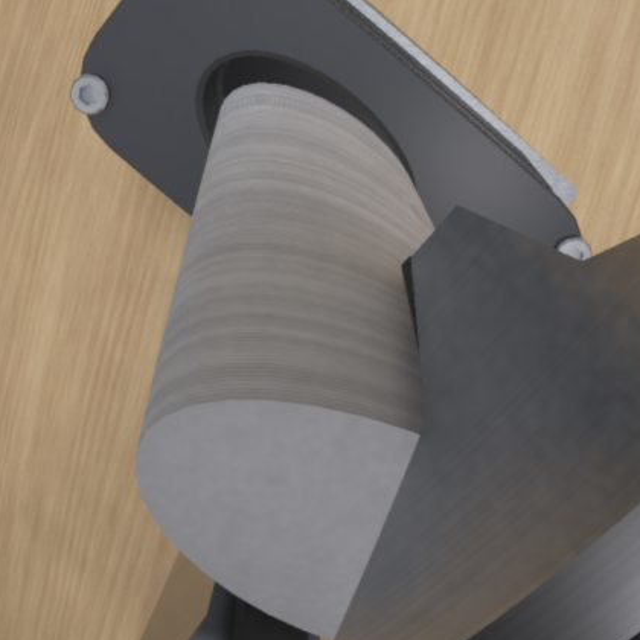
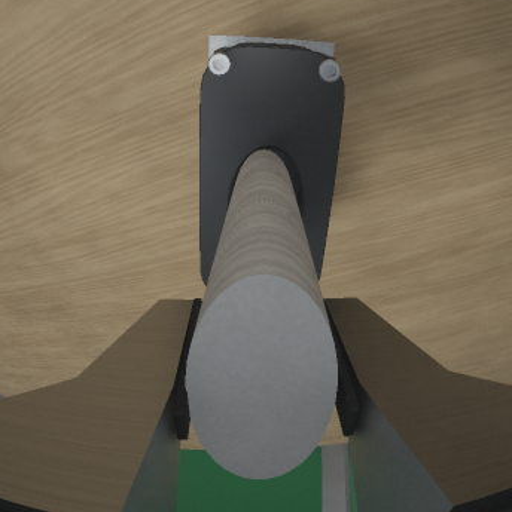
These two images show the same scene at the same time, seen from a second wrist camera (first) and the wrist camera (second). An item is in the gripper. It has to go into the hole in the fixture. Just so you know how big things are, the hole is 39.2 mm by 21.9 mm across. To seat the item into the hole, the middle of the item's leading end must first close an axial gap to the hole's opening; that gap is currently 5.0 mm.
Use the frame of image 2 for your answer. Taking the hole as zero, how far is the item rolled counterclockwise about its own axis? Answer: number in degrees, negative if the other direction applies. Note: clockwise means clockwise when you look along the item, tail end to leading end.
+2
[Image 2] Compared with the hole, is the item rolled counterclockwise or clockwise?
Counterclockwise
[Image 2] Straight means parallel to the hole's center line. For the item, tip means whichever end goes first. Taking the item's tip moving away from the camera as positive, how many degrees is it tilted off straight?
8°
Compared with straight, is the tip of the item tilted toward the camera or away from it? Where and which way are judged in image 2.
The tip is tilted 8° away from the camera.
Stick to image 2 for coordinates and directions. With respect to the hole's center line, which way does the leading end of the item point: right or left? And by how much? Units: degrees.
0°
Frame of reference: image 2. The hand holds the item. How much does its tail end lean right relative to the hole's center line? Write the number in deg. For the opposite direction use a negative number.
0
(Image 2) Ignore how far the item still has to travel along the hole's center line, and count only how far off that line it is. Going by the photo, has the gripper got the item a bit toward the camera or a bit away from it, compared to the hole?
A bit toward the camera, 2.7 mm.
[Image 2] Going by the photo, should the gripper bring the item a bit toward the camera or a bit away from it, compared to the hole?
A bit away from the camera, 2.7 mm.
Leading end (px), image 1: [321, 166]
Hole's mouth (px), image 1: [306, 153]
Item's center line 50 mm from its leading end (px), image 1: [351, 337]
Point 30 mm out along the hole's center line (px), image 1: [287, 209]
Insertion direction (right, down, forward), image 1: [0.04, -0.19, 0.98]
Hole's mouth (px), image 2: [265, 209]
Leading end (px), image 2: [263, 208]
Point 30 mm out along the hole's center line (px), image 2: [266, 261]
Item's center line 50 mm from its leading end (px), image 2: [262, 291]
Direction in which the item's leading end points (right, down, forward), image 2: [0.03, -0.26, 0.97]
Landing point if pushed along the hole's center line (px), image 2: [262, 201]
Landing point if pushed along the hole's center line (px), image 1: [323, 159]
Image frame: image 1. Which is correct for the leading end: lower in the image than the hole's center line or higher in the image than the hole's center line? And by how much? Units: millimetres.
Lower, 0.9 mm
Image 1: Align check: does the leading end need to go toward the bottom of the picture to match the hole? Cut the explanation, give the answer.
No
